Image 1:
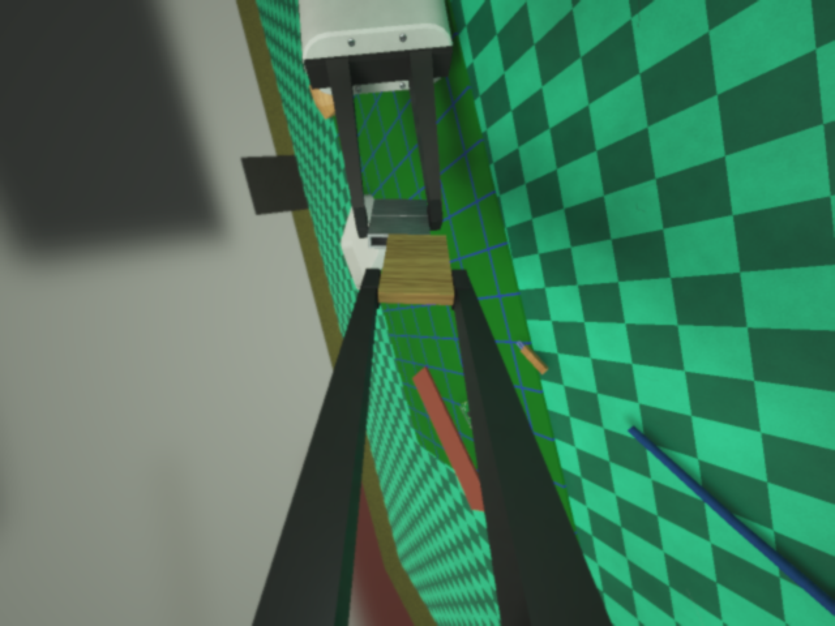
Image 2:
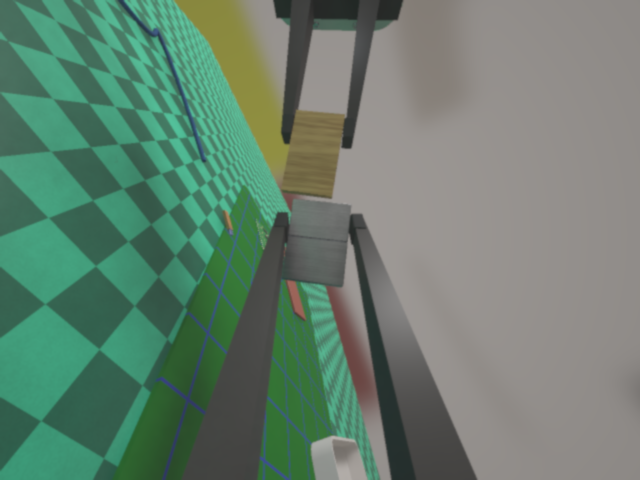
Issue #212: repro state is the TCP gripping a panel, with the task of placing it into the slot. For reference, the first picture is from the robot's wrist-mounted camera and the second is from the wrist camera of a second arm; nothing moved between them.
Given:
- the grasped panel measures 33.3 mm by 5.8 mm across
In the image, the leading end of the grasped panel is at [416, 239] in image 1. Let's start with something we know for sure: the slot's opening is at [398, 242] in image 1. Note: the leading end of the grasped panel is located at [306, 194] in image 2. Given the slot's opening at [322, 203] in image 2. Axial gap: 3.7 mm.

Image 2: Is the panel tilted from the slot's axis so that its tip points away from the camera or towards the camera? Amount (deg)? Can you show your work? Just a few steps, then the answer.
Tip at [306, 194]
50 mm back along its center line: [318, 125]
If it were straight, that would be at [316, 127]
The difference has a component of 3.1 px towards the camera
At about 0.96 px/mm, that's 3.1 / 0.96 = 3.2 mm
Its back end leans asin(3.2 / 50) = 4° that way, so its tip points away from the camera
So: away, 4 degrees

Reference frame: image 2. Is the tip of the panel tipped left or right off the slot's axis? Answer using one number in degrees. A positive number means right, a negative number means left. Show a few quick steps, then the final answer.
Tip at [306, 194]
50 mm back along its center line: [318, 125]
If it were straight, that would be at [316, 127]
The difference has a component of 2.2 px right
At about 1.45 px/mm, that's 2.2 / 1.45 = 1.5 mm
Its back end leans asin(1.5 / 50) = 2° that way, so its tip points left
So: -2

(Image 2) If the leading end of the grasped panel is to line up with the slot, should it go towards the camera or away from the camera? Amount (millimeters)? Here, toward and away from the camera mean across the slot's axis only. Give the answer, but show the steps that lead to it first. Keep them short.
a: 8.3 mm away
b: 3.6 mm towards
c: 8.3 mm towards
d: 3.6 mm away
Image 2: tip at [306, 194], slot at [322, 203]
Image 1: tip at [416, 239], slot at [398, 242]
Let g be the gap along the axis, d the offset away from image 2's camera, and s the offset to the right in image 2
s ≈ -11.0 mm
In image 2 it looks 4.9 mm out along the axis: 0.94 g - 0.35 d - 0.01 s = 4.9
In image 1 it looks -2.2 mm out along the axis: 0.51 g + 0.85 d + 0.1 s = -2.2
Solving: g = 3.8 mm, d = -3.6 mm
So: d

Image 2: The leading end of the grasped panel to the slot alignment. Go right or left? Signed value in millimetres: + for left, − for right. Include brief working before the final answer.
Tip at [306, 194], slot at [322, 203]
Gap along the axis ≈ 3.7 mm
Pushed straight in, it lands at [305, 199]
Its miss has a component of 16.8 px left
Scale that way ≈ 1.53 px/mm
Offset = 16.8 / 1.53 = 11.0 mm
So: -11.0
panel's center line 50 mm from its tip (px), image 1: [415, 288]
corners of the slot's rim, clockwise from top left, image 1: [370, 237], [427, 238], [426, 247], [371, 246]
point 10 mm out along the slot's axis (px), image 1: [398, 251]
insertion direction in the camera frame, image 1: [0.01, -0.67, 0.74]
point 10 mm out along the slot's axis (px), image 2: [324, 189]
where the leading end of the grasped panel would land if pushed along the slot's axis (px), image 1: [416, 235]
